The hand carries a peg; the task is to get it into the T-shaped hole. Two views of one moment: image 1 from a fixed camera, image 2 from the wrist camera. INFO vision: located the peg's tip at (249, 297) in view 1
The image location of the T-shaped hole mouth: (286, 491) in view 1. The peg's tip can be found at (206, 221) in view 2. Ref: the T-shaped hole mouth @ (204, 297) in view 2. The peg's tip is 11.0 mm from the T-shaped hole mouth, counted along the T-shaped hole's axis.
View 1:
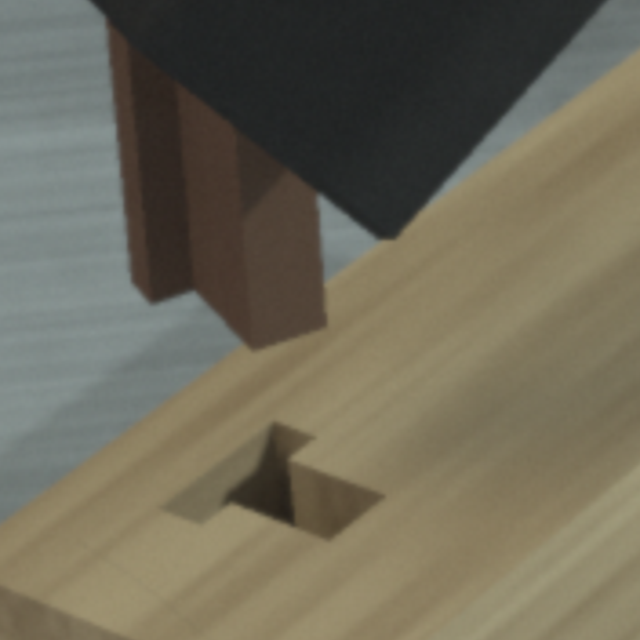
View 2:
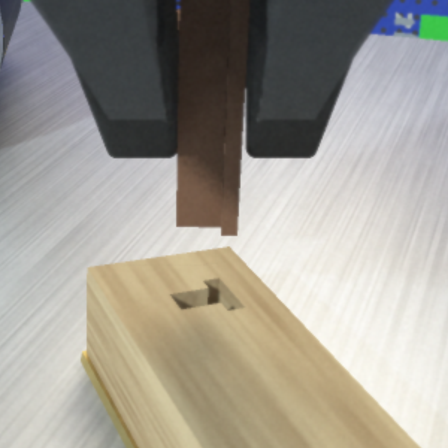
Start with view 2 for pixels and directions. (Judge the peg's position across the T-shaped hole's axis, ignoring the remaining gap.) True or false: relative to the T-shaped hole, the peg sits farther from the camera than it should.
True
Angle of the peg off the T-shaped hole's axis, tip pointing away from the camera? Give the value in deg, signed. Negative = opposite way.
1
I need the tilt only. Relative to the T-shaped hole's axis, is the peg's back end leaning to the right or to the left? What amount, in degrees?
2° left
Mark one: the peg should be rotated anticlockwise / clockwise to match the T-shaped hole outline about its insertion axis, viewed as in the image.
anticlockwise
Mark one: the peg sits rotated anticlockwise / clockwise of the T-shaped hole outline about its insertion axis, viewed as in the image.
clockwise
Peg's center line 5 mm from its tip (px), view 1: (242, 202)
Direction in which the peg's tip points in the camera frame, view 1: [0.06, 0.79, 0.61]
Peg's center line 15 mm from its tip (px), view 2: (210, 113)
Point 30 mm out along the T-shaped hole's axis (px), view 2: (219, 83)
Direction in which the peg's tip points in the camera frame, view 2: [-0.03, 0.89, 0.46]
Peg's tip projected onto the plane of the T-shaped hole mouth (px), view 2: (201, 293)
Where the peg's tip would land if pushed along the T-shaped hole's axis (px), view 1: (272, 501)
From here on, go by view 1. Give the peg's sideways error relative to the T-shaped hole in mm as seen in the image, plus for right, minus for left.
-0.7 mm
